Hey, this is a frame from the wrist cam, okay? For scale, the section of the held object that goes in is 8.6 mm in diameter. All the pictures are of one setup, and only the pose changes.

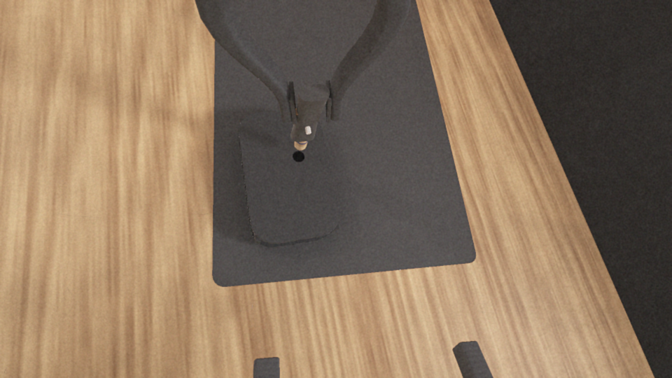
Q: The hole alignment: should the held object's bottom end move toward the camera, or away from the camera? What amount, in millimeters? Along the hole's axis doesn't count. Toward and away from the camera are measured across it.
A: 3.7 mm toward

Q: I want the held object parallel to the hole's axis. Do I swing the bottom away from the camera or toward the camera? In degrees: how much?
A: 6 degrees toward

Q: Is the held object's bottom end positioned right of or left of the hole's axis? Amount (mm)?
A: 1.5 mm left
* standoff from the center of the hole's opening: 11.0 mm

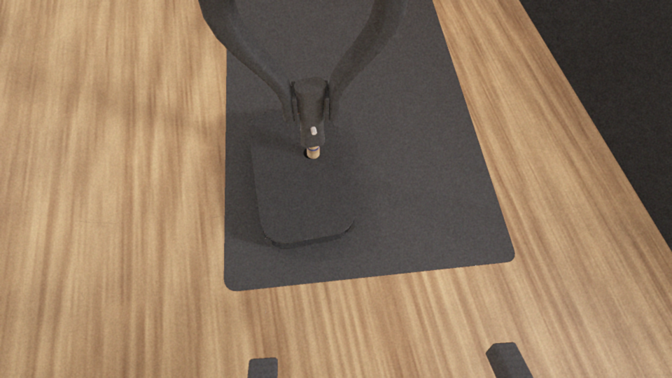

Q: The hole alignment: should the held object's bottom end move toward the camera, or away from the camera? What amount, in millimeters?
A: 0.2 mm away

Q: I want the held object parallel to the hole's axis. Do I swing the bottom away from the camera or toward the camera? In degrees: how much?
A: 1 degree toward

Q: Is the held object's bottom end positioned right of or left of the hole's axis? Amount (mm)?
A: 2.5 mm right
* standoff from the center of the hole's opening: 0.5 mm

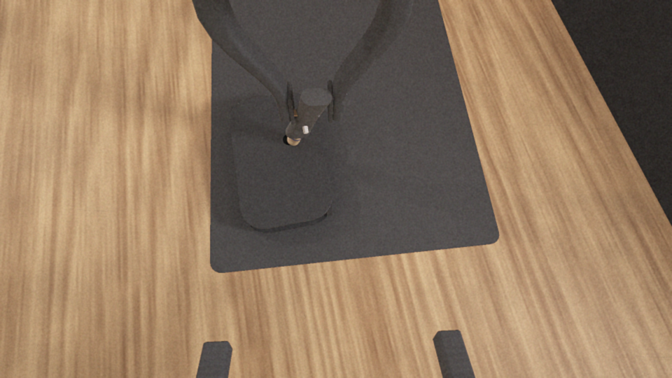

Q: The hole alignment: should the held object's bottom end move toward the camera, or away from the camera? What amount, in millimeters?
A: 1.8 mm away

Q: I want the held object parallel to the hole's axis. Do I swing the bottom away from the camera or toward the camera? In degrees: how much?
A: 11 degrees toward

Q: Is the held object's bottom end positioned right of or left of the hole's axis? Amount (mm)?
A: 2.8 mm right
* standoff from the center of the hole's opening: 2.2 mm

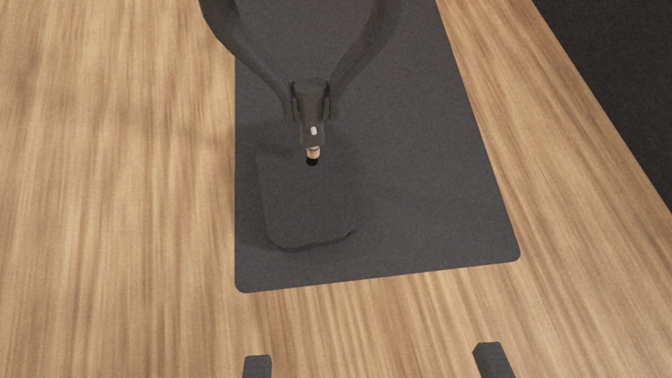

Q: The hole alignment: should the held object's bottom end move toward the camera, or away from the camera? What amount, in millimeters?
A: 0.6 mm away

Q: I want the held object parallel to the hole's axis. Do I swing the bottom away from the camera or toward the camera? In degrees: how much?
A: 0 degrees

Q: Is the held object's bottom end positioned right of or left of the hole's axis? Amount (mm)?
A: 1.2 mm right
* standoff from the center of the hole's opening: 11.6 mm

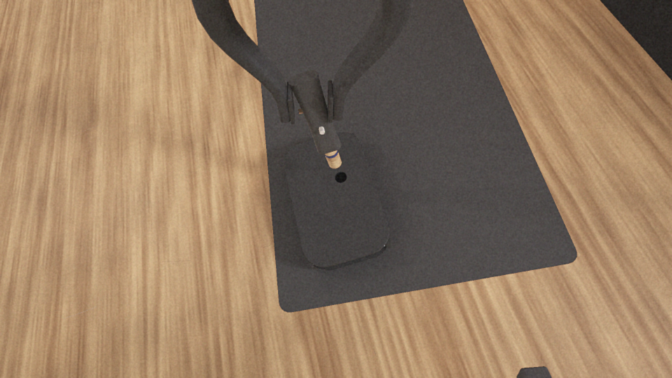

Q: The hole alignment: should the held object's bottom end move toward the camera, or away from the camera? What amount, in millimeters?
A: 1.3 mm toward

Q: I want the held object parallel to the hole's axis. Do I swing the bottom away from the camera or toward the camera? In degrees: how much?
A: 14 degrees away

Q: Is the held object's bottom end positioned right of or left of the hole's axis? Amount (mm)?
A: 0.8 mm left
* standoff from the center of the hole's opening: 20.4 mm

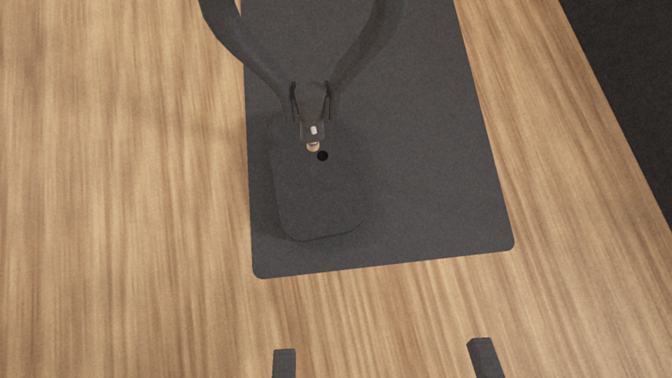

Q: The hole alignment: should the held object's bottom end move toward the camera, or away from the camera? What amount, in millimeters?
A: 0.3 mm away

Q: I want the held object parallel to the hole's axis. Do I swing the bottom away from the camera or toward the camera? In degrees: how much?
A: 0 degrees

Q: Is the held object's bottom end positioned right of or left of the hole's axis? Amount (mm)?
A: 6.7 mm left
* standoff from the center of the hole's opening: 19.2 mm
